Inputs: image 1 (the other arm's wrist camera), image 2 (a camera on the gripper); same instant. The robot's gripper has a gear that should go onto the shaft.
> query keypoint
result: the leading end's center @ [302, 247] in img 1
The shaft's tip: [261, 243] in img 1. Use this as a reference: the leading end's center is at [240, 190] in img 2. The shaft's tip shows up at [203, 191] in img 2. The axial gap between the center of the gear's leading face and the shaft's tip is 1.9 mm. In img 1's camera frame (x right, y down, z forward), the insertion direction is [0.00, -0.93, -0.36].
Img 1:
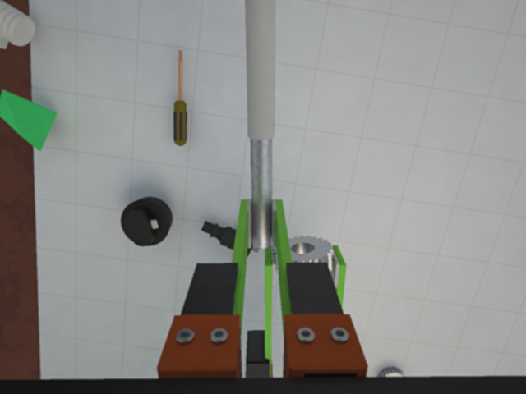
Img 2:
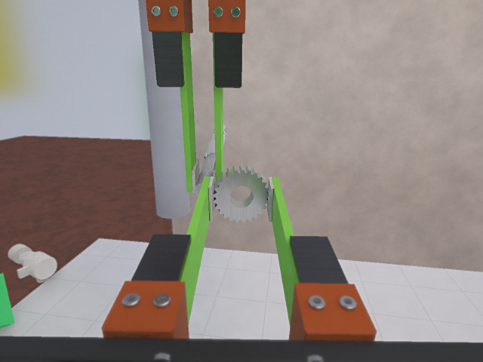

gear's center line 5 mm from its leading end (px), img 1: [303, 256]
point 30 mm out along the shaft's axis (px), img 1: [262, 291]
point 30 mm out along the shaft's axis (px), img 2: [196, 217]
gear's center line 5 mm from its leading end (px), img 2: [240, 193]
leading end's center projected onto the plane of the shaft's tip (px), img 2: [240, 189]
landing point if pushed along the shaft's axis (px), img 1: [302, 244]
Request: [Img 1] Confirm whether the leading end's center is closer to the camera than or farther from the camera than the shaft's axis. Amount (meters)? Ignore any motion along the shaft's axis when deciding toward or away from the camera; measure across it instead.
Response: 0.000 m
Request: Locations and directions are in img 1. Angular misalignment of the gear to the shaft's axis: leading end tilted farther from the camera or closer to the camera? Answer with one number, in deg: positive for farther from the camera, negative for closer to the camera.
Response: 3
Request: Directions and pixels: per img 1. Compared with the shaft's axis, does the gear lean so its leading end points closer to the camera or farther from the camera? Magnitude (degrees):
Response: farther, 3°
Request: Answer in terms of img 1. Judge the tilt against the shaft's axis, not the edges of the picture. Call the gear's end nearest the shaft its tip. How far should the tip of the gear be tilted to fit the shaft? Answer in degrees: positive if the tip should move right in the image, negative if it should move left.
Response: +6°
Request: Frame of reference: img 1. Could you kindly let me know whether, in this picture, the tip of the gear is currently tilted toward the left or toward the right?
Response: The tip is tilted toward the left.
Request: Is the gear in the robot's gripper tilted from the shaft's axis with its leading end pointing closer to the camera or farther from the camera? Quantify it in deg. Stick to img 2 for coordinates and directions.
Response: farther, 4°
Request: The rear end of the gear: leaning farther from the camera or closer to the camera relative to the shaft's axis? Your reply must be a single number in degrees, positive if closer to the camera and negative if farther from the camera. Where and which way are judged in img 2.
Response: 4
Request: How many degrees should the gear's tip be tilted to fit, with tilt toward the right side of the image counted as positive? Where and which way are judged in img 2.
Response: 5°
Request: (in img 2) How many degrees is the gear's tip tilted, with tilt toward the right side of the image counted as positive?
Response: -5°
